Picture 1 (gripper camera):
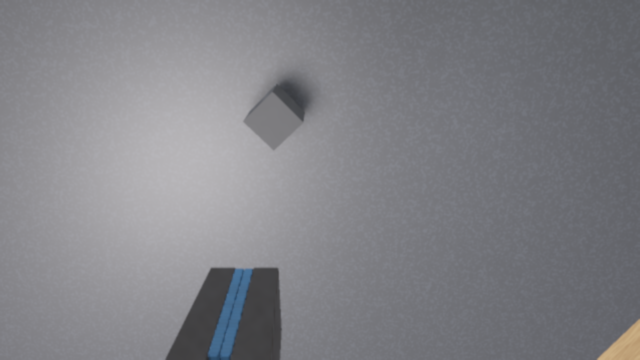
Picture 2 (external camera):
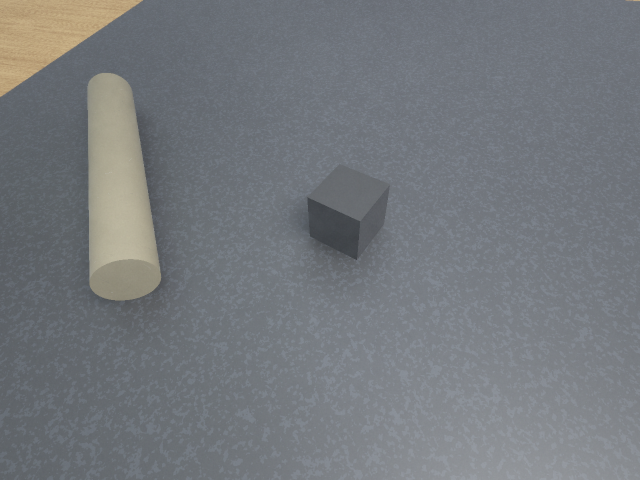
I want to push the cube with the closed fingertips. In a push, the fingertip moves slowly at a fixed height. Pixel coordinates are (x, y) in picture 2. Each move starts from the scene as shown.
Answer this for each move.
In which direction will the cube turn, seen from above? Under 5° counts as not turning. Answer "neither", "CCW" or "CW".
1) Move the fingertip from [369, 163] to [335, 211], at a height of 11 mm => CCW
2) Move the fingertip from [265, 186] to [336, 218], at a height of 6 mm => neither
